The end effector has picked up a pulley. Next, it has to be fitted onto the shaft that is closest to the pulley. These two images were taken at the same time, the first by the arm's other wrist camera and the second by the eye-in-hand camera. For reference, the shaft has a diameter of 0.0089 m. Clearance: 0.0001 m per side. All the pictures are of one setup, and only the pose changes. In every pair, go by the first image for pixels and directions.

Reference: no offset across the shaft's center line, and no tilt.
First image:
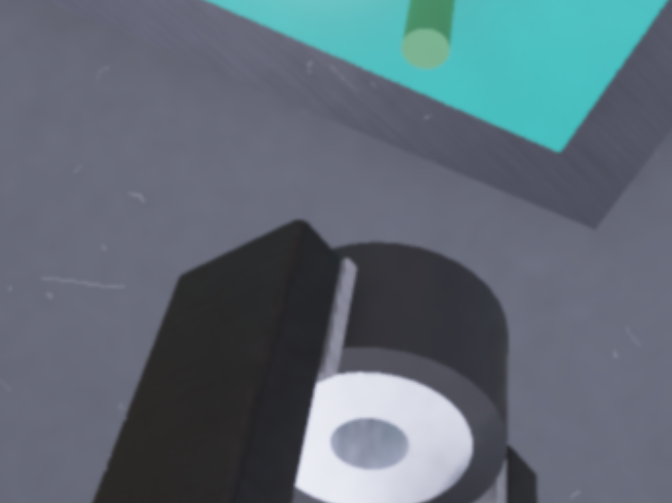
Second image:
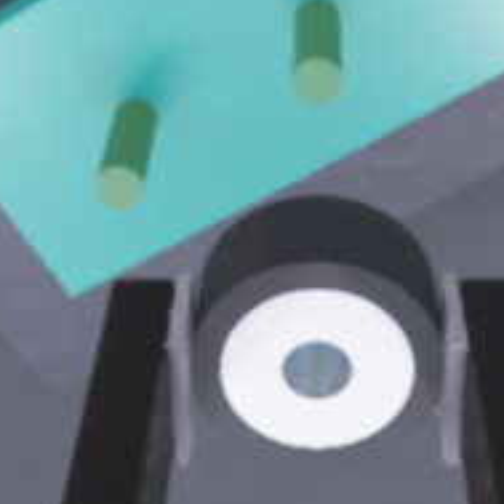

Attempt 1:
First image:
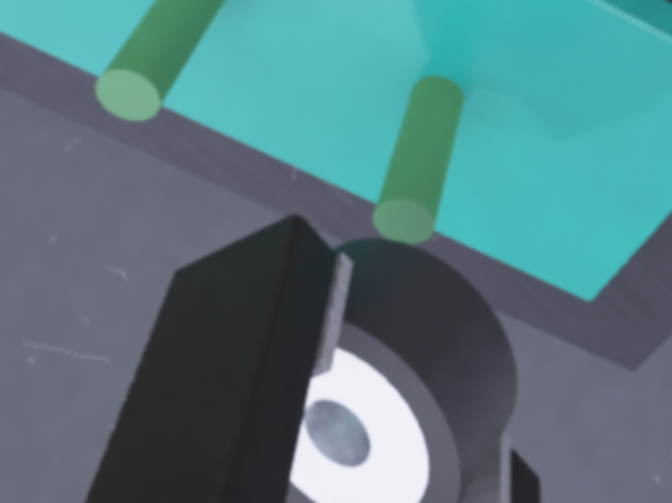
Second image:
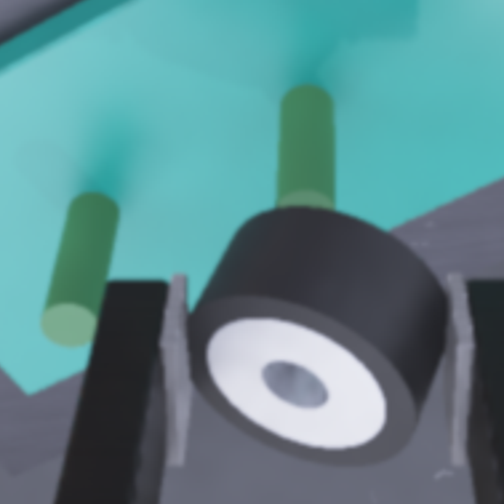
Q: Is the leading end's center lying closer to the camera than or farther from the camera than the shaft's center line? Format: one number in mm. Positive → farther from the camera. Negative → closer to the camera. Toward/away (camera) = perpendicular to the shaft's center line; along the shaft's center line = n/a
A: 2.1
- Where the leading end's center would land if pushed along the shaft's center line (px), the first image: (432, 239)
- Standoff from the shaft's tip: 17.9 mm
